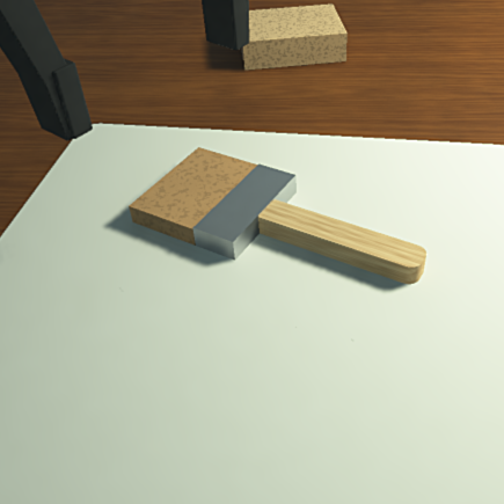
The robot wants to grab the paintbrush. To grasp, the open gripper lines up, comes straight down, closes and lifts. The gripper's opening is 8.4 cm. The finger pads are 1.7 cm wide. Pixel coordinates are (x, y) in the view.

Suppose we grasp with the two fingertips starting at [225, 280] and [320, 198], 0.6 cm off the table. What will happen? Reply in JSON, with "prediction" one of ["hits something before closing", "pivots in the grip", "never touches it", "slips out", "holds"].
{"prediction": "holds"}
